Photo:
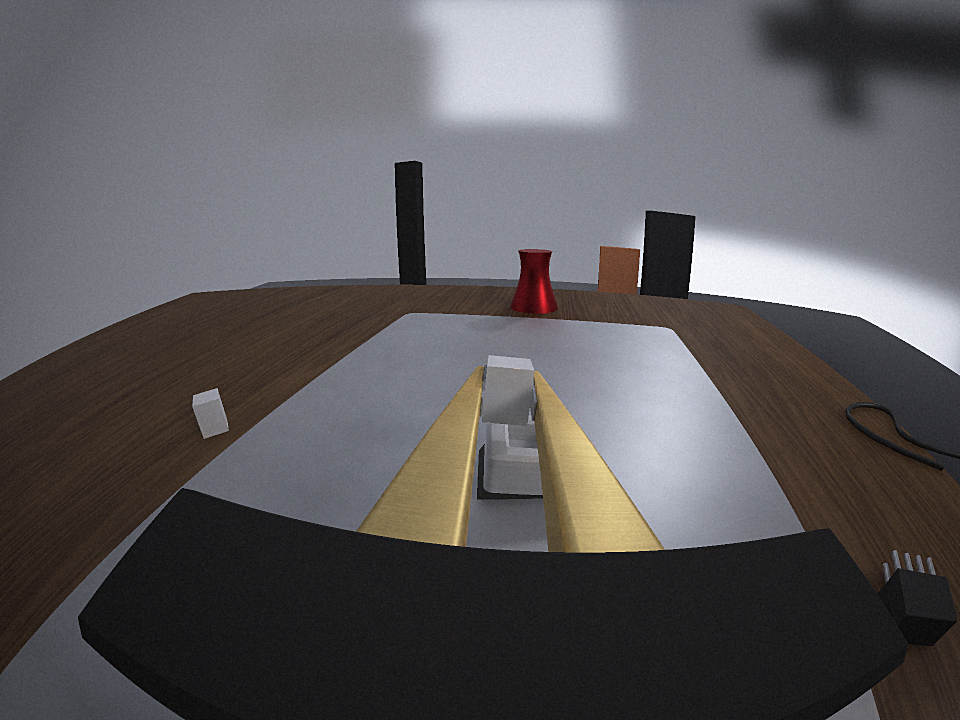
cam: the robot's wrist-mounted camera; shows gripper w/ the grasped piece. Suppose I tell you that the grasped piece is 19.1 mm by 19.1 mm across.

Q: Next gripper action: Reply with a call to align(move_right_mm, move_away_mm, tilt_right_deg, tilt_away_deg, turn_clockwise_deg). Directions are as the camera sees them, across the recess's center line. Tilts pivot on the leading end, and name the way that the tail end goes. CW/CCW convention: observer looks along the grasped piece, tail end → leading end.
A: align(13.5, 6.9, 1, -8, -2)
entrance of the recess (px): (531, 433)
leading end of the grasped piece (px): (504, 415)
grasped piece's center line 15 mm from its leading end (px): (507, 383)
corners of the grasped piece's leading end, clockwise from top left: (483, 406), (524, 409), (527, 426), (481, 422)
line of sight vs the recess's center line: 58°
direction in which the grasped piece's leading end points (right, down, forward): [-0.09, 0.96, 0.25]
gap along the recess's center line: 11.3 mm
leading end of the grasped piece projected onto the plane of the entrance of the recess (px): (501, 437)
